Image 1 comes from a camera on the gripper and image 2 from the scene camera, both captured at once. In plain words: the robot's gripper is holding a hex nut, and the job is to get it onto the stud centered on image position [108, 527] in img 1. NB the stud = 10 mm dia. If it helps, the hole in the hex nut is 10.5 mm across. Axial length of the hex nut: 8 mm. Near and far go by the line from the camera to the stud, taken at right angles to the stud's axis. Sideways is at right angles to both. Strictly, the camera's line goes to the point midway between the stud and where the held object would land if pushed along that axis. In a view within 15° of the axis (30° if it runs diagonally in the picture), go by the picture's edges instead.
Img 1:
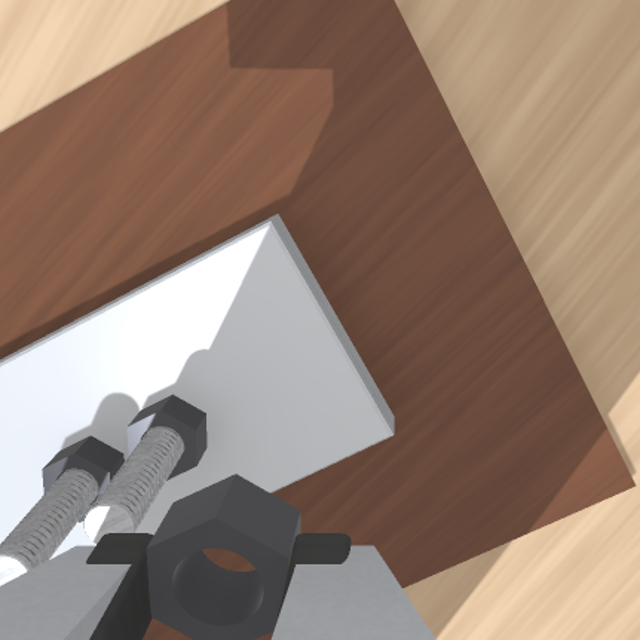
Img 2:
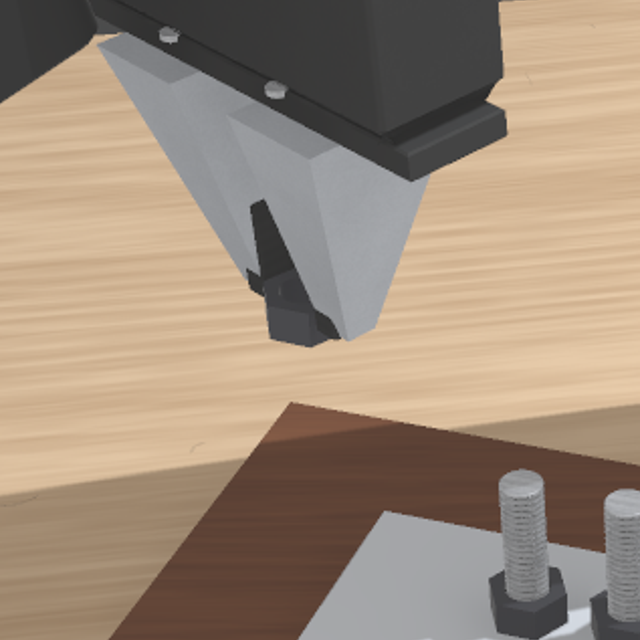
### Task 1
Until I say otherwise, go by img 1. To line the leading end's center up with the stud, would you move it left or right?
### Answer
Left

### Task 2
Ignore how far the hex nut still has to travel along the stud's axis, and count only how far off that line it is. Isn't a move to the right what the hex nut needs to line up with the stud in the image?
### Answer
No

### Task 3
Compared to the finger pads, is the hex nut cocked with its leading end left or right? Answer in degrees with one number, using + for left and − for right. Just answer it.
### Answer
-3

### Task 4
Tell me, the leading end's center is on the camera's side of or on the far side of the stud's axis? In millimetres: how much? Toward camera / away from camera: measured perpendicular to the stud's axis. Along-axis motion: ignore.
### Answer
Camera's side, 39.8 mm

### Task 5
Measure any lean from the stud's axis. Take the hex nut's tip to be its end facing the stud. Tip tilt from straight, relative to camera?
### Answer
2° toward the camera.

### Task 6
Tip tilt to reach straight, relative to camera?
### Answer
2° away from the camera.
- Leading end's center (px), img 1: [238, 536]
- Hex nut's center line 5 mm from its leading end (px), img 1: [226, 565]
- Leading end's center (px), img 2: [306, 324]
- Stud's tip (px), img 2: [521, 482]
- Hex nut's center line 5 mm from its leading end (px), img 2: [305, 304]
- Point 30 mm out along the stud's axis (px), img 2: [514, 366]
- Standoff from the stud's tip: 36.6 mm
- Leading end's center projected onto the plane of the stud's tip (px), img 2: [324, 465]
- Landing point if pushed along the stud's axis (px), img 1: [287, 402]

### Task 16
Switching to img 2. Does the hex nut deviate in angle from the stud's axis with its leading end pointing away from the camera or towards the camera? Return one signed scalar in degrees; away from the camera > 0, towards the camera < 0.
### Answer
+1

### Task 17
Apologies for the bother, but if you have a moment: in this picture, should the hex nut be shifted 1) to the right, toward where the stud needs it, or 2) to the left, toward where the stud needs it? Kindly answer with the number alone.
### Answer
1

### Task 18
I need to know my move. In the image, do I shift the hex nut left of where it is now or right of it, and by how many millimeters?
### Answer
Right of it, 41.8 mm
